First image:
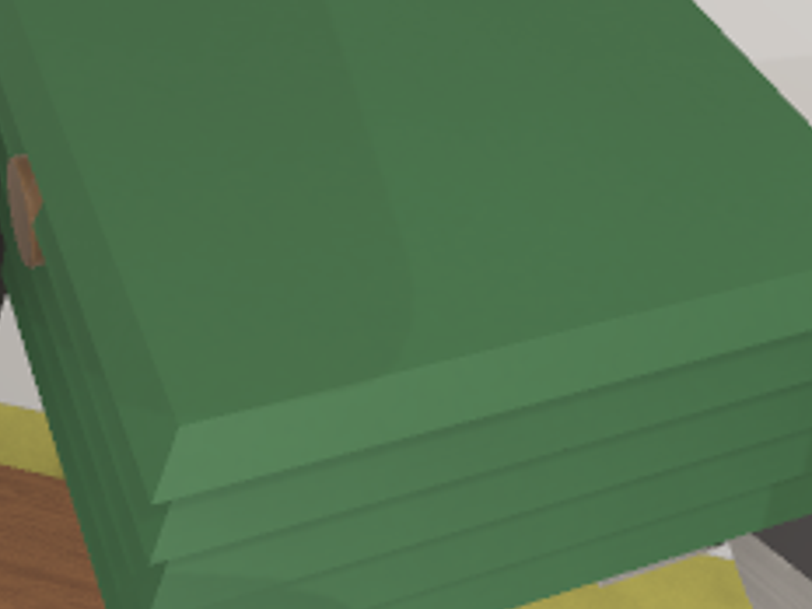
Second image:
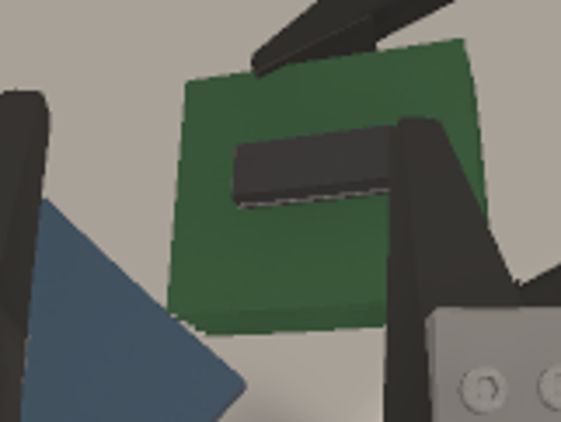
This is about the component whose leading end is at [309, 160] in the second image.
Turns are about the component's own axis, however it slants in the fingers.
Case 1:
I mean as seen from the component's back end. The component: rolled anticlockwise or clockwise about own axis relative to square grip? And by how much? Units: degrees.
23 degrees anticlockwise
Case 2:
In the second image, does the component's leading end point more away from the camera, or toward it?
toward
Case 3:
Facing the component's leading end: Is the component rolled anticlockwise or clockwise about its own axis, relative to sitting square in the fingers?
clockwise
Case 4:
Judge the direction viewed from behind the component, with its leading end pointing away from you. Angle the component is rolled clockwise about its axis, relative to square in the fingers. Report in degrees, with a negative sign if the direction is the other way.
-23
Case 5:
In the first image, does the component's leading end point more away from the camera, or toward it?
away
